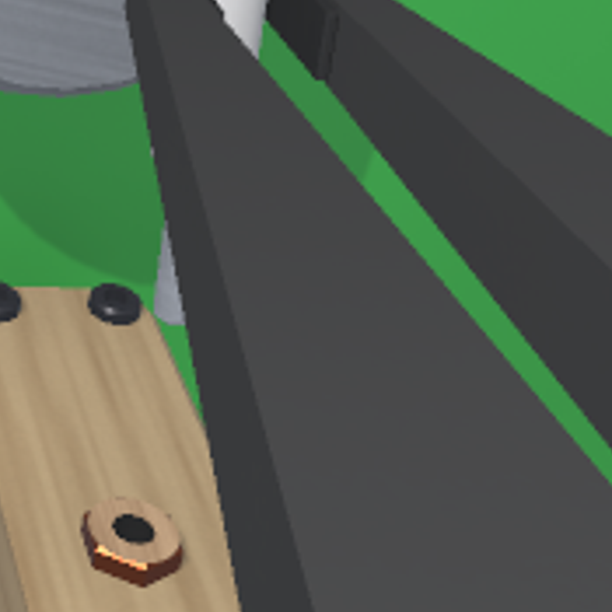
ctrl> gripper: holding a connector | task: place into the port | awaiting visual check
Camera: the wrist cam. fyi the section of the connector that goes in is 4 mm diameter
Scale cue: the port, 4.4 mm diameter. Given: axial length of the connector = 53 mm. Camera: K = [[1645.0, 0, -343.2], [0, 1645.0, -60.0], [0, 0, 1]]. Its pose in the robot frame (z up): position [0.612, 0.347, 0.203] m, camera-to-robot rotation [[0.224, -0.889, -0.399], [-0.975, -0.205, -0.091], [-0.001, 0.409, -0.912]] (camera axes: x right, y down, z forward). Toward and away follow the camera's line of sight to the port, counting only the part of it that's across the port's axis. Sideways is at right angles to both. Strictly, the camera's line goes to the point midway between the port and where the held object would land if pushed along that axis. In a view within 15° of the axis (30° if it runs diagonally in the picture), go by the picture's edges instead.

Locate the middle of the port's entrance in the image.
[133, 529]
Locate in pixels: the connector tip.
[173, 317]
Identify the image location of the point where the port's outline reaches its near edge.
[130, 543]
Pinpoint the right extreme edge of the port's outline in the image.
[154, 535]
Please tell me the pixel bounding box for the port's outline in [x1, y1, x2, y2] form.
[112, 514, 154, 545]
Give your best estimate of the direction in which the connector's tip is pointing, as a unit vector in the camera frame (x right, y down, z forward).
[0.00, 0.93, 0.37]
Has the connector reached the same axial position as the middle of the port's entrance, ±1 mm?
No
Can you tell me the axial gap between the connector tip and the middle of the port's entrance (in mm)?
27 mm
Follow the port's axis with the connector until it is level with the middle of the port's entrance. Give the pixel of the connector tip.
[133, 529]
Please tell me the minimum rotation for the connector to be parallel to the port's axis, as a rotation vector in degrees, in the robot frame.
[0, -2, -2]
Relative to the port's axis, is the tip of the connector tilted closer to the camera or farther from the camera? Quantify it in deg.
Hard to tell from this view: probably between 26.0 deg closer and 2.0 deg farther. I'd look again from closer, or from another side.
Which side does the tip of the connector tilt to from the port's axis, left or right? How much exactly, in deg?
Hard to tell from this view: probably between 3.0 deg left and 25.0 deg right. I'd look again from closer, or from another side.
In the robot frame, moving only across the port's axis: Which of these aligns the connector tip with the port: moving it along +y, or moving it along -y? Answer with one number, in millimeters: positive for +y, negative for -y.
0
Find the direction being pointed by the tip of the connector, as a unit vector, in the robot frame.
[-0.97, -0.22, 0.04]
